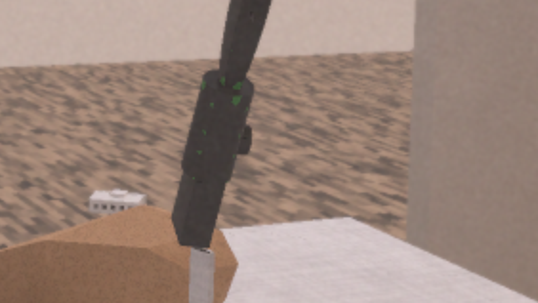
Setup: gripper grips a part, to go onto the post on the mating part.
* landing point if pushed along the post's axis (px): (189, 244)
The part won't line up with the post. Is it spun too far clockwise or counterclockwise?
It's spun 31.7° too far clockwise.
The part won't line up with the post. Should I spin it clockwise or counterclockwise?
Spin it 31.7° counterclockwise.
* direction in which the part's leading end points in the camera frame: [-0.21, 0.93, 0.32]
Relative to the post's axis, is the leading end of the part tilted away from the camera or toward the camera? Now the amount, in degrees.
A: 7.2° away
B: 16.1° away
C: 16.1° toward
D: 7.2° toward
B
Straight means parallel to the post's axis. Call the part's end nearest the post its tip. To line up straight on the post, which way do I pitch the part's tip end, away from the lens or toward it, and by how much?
Toward the lens, 16.1°
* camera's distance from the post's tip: 34.7 cm
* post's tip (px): (202, 248)
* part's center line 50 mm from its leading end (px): (241, 36)
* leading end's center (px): (189, 233)
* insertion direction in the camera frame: [-0.03, 1.00, 0.04]
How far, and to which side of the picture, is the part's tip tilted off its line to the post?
11.2° to the left
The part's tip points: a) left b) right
a
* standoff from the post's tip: 0.26 cm
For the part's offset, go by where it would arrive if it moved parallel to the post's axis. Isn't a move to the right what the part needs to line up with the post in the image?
Yes
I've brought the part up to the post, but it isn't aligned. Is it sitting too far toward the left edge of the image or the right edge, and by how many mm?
The left edge, 3.1 mm
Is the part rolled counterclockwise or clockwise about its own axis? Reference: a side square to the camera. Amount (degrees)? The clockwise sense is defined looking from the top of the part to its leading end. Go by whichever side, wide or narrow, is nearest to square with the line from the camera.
counterclockwise, 18.5°
